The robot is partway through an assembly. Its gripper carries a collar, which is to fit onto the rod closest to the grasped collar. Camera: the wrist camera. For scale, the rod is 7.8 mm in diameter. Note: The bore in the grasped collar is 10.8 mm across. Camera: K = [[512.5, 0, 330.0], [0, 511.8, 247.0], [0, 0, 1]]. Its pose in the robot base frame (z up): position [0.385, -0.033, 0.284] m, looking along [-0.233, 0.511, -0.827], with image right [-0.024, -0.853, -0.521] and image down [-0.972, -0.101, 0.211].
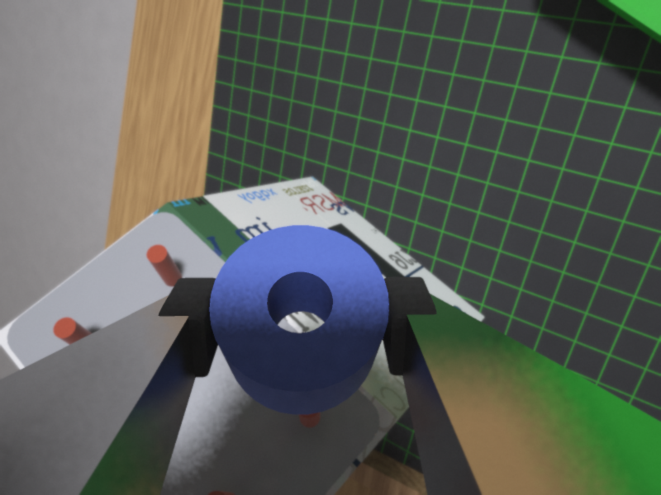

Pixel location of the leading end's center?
[301, 337]
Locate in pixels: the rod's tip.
[308, 406]
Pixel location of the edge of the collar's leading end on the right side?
[376, 338]
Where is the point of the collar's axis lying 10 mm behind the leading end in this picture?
[300, 319]
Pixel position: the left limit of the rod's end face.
[297, 405]
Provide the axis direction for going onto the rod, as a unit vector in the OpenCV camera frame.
[-0.02, 0.45, 0.89]
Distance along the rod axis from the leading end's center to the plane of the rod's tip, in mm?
Can't tell exactly when looking along the axis: roughly 65 to 84 mm. A side view would settle it.
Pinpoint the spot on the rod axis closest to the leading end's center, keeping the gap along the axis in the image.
[300, 336]
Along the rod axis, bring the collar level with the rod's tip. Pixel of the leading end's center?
[309, 406]
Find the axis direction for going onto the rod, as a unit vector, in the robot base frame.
[-0.64, 0.43, -0.64]
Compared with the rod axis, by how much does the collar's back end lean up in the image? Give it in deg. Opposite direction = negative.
2
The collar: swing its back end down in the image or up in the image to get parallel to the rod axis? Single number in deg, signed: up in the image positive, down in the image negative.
-2
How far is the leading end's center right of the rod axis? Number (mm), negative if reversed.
0.2
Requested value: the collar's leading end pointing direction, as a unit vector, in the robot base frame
[-0.67, 0.43, -0.60]
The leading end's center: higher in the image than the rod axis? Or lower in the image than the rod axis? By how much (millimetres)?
0.2 mm lower
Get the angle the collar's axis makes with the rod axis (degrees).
2
